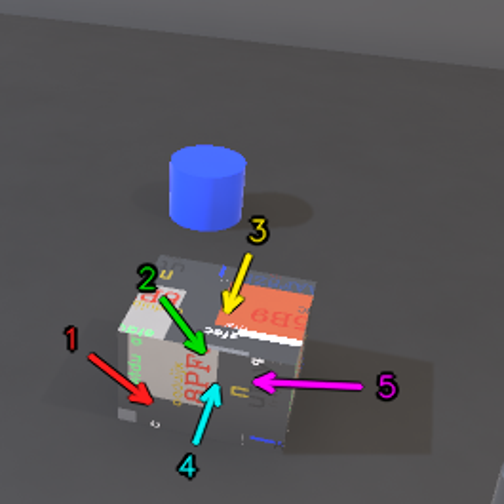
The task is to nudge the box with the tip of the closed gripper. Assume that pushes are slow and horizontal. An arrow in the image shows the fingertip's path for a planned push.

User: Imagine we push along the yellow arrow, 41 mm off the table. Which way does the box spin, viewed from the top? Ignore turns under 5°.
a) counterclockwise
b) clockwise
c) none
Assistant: c
